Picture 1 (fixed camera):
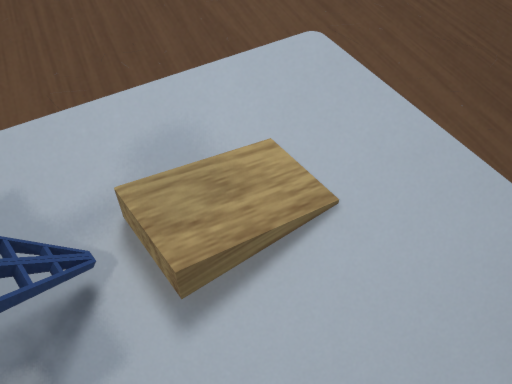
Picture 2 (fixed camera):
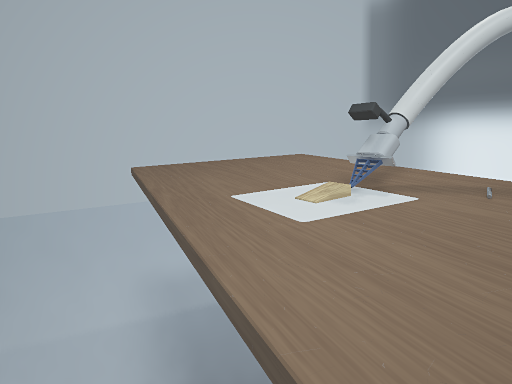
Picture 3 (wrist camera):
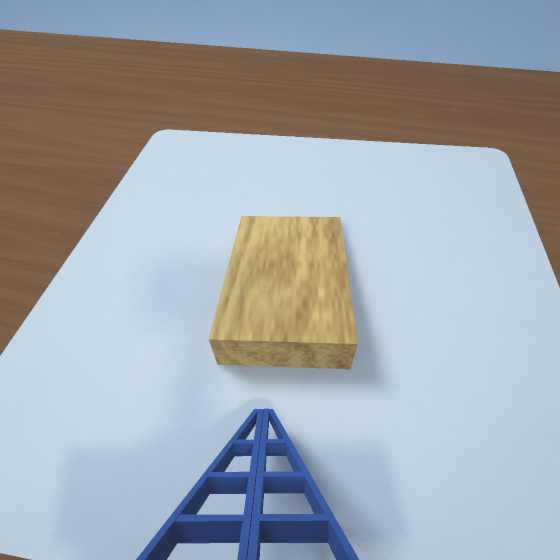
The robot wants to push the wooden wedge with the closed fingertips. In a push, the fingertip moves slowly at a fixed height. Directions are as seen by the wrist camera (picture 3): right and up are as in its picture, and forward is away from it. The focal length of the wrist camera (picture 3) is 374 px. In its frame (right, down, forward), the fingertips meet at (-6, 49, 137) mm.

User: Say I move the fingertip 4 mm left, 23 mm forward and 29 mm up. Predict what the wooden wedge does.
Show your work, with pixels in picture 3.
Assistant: The push goes from (263, 413) to (256, 327).
In picture 3, it goes mostly up.
The center of mass is at (286, 292). Projected to the push's height, it's at (286, 287).
The push's line passes left of the center of mass.
Pushing up, left of the center of mass, turns it clockwise.
Answer: It slides, and turns clockwise by about 5° (seen from above).
